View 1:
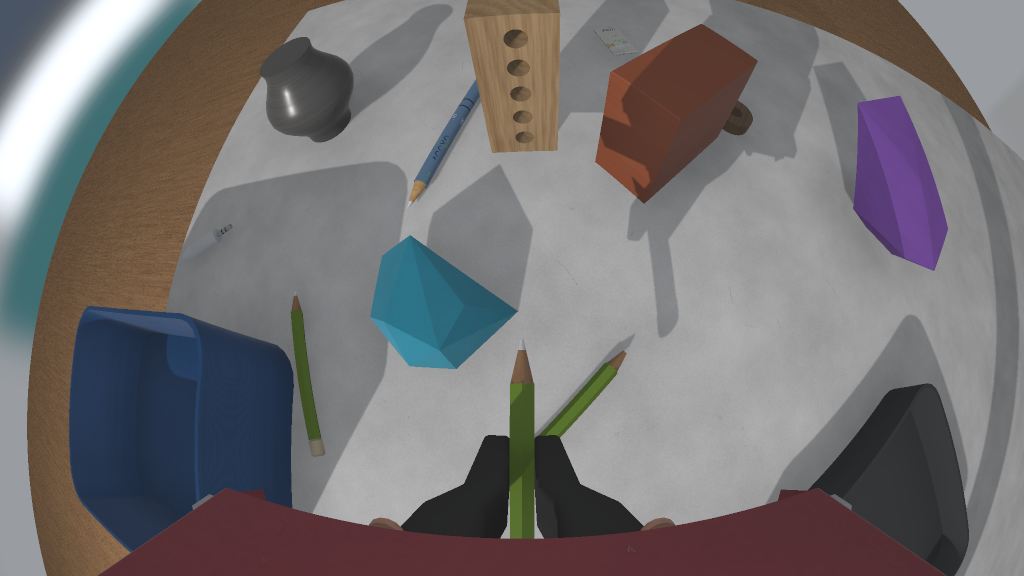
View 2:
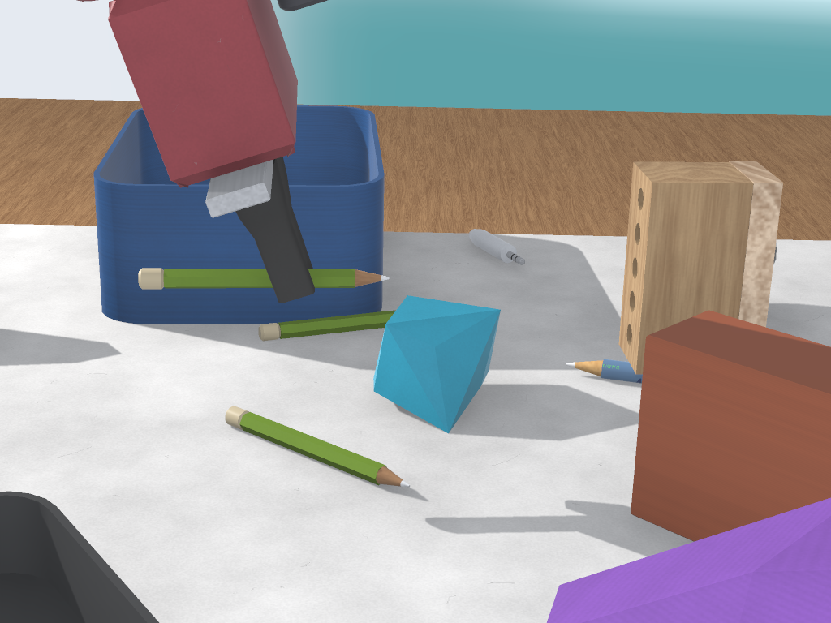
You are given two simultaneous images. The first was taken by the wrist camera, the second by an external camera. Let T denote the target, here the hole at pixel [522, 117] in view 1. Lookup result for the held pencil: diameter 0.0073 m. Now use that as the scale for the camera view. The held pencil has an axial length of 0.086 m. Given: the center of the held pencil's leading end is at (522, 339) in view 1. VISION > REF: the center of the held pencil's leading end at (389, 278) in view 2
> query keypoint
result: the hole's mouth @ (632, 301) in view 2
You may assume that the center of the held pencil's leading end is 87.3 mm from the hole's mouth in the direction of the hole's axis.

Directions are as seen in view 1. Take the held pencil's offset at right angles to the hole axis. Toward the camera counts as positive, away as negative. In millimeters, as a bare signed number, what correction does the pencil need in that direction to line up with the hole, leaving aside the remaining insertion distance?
-9

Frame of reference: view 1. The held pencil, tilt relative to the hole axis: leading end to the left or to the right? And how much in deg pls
0 degrees
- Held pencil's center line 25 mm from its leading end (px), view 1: (522, 432)
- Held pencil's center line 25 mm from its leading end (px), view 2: (317, 278)
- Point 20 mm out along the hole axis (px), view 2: (577, 301)
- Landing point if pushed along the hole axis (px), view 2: (634, 277)
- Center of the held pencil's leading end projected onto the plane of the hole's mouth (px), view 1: (522, 100)
